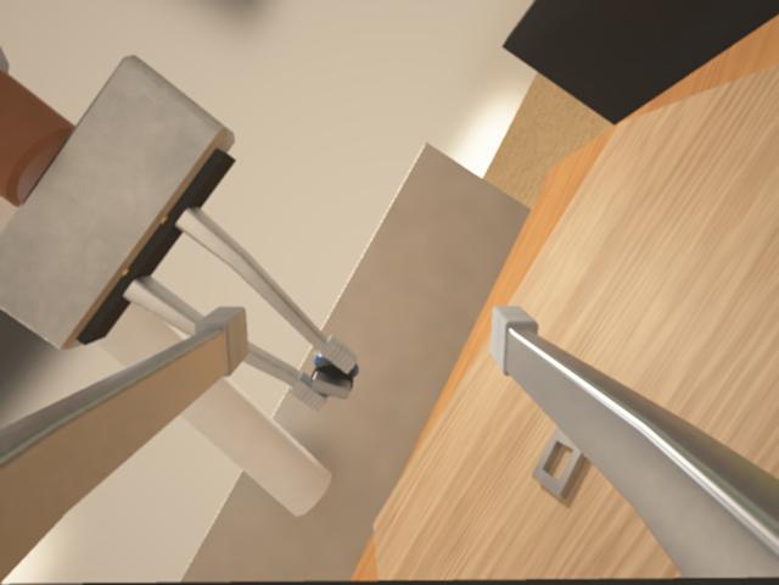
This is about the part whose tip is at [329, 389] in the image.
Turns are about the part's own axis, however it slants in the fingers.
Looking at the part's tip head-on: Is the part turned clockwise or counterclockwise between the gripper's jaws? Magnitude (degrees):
counterclockwise, 19.6 degrees
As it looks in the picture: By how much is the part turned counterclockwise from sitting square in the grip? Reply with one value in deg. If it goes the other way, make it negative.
19.6
